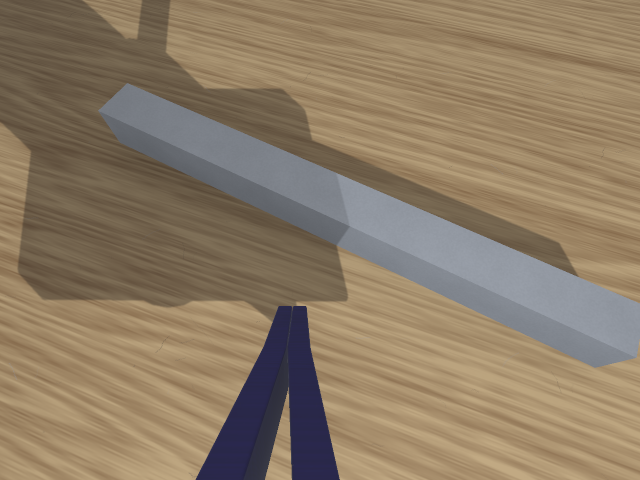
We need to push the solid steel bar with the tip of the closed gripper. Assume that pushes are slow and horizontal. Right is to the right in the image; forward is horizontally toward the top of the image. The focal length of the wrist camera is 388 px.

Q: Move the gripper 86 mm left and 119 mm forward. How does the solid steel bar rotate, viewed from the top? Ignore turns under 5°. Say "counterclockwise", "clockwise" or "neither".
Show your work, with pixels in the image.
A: The push goes from (292, 326) to (126, 85).
In the image, it goes mostly up.
The center of mass is at (334, 209).
The push's line passes left of the center of mass.
Pushing up, left of the center of mass, turns it clockwise.
Answer: clockwise
